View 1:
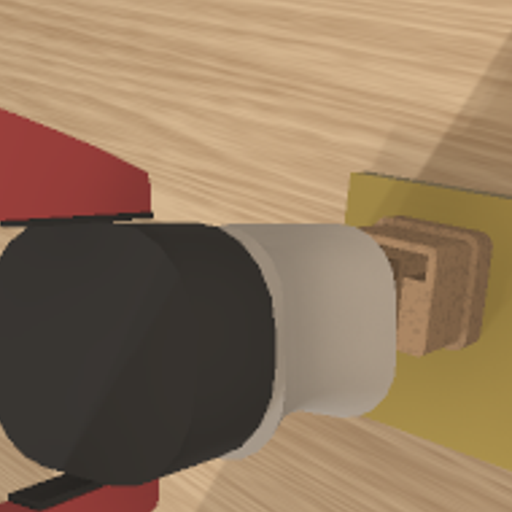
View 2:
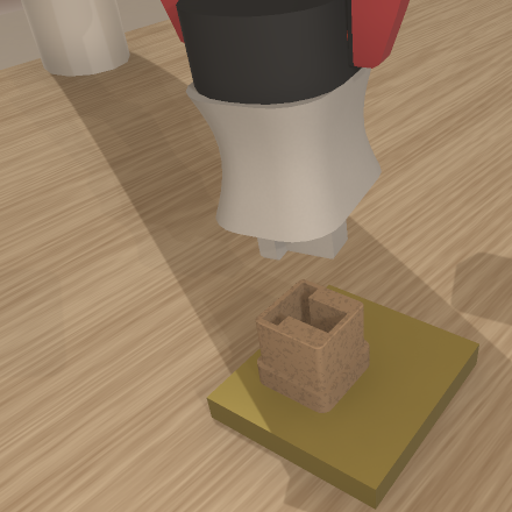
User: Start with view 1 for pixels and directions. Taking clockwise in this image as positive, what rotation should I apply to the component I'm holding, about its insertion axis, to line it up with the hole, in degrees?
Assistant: +10°

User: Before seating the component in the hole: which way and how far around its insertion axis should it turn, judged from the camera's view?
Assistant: clockwise 10°

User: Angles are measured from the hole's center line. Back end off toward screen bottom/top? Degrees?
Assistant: Toward screen top, 2°

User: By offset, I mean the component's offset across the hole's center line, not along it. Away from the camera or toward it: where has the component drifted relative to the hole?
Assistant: Toward it

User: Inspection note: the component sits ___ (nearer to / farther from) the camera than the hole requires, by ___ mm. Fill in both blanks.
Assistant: Nearer to, 2 mm

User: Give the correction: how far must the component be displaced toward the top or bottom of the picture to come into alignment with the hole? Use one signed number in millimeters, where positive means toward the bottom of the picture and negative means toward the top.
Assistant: -1 mm
